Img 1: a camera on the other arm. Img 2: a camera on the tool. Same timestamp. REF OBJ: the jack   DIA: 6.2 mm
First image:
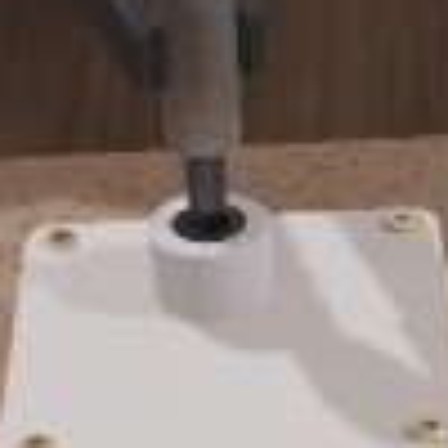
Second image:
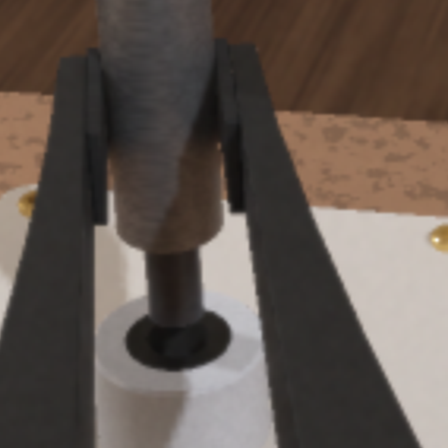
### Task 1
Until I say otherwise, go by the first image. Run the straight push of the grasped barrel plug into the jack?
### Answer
Yes. It's lined up and straight, so slide it straight in.
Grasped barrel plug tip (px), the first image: (208, 208)
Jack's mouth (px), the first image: (208, 222)
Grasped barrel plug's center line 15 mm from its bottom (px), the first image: (201, 112)
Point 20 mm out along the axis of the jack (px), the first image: (200, 93)
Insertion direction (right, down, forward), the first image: [0.07, 0.78, 0.63]
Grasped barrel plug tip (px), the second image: (177, 318)
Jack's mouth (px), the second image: (178, 338)
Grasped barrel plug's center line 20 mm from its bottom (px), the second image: (164, 141)
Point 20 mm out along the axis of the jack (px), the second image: (165, 163)
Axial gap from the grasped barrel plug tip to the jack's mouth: 2 mm
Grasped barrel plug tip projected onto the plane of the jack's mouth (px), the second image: (178, 337)
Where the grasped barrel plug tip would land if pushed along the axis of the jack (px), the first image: (209, 223)
